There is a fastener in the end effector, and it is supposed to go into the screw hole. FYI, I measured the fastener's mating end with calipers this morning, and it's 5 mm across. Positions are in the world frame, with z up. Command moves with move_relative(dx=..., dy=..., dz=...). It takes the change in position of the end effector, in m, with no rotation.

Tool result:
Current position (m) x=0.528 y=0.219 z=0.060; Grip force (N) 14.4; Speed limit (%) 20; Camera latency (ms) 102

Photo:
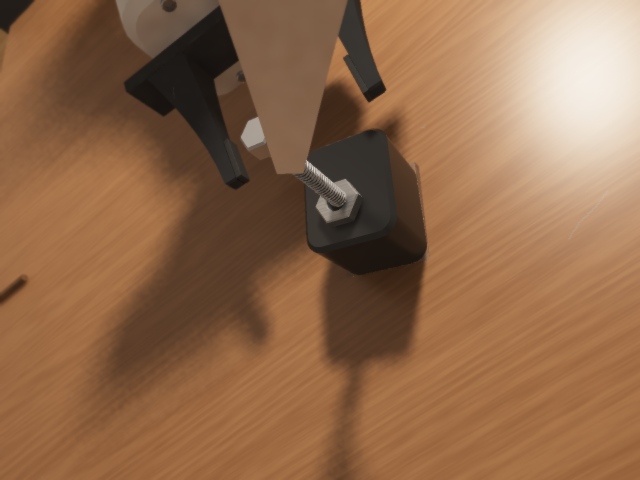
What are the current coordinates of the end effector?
x=0.528 y=0.219 z=0.060
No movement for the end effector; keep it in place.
move_relative(dx=0.000, dy=0.000, dz=0.000)
